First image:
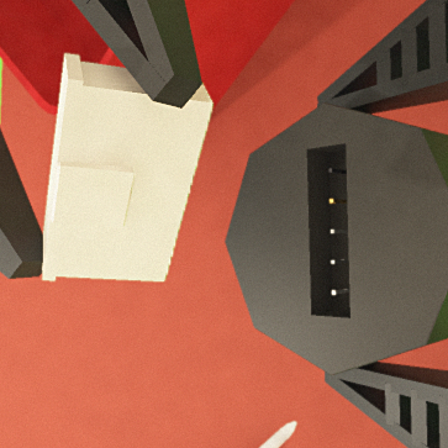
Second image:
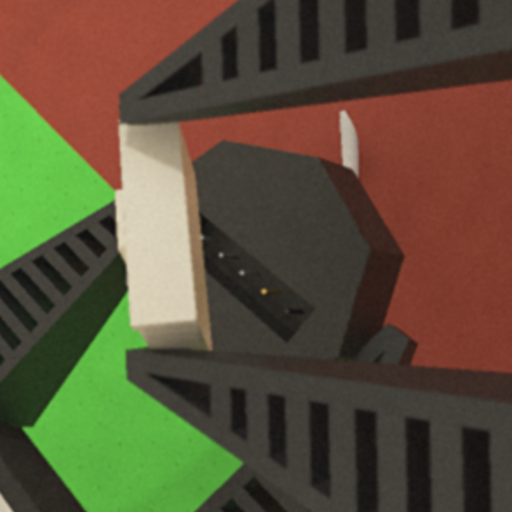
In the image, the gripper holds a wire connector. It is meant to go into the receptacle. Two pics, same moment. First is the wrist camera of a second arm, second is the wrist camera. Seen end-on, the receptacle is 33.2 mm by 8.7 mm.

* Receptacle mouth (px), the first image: [328, 231]
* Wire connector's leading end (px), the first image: [182, 186]
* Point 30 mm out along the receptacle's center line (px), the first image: [226, 232]
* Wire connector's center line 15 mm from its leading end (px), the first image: [89, 177]
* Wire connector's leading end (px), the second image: [177, 265]
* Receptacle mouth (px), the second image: [238, 272]
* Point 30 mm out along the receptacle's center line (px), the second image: [152, 261]
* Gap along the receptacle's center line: 35.5 mm
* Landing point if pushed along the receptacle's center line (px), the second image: [279, 278]
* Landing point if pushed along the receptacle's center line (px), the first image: [307, 194]

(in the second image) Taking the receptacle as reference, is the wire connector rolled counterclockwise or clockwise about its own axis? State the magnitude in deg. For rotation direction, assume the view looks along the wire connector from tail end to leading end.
39 deg clockwise

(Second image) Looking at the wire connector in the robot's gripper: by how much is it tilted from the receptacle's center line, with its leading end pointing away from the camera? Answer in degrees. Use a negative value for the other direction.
20

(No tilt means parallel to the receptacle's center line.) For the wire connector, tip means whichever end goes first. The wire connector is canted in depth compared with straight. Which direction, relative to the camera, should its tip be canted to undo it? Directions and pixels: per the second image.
Toward the camera

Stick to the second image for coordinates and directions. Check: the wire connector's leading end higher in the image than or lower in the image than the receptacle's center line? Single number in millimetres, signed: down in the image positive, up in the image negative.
0.2

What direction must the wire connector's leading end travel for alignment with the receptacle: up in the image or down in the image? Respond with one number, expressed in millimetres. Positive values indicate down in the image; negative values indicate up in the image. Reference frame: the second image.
-0.2

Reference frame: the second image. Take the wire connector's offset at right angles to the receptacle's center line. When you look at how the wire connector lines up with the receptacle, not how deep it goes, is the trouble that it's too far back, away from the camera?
No

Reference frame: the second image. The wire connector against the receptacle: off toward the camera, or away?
toward the camera

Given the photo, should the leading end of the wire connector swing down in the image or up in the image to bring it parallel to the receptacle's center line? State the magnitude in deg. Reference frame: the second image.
21 deg up

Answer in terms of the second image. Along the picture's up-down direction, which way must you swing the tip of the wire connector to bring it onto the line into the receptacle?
Upward

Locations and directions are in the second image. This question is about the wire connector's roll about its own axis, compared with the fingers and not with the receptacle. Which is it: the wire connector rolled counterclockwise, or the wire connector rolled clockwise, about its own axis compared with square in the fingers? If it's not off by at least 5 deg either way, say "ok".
Counterclockwise

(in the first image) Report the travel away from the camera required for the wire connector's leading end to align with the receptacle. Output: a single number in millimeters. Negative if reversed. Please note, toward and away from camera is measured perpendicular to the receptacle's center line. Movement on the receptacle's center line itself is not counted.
-4.9
